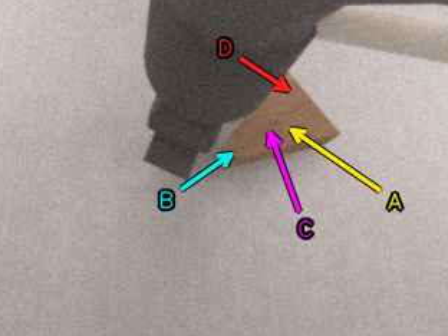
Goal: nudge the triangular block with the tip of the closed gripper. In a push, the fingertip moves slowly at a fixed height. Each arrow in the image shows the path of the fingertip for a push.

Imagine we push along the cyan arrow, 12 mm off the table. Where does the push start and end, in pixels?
From [182, 188] to [231, 154]

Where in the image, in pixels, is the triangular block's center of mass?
[272, 124]

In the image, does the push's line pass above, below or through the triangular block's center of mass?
Through it

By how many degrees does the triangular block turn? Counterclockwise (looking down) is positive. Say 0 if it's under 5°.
0
